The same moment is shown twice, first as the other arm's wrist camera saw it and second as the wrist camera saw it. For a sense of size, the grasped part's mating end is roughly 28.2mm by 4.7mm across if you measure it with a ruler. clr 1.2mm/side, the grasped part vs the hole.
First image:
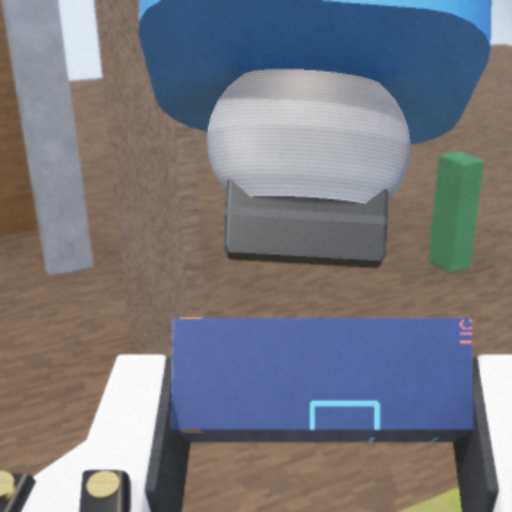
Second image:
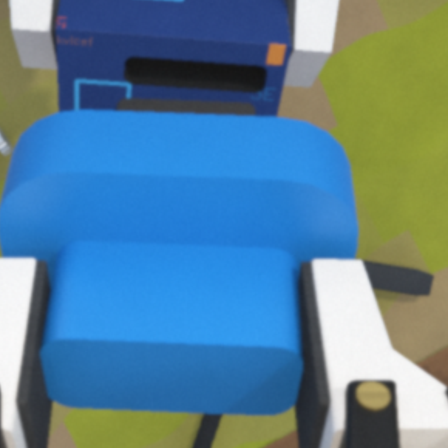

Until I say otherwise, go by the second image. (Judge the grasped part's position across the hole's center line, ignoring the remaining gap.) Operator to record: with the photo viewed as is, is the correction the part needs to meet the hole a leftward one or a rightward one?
Rightward
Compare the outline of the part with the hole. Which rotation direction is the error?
Counterclockwise
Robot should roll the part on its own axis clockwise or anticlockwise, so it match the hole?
clockwise
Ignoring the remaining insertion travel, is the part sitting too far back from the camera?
No.
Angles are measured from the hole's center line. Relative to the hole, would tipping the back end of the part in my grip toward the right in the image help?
Yes
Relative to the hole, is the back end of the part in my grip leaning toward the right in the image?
No
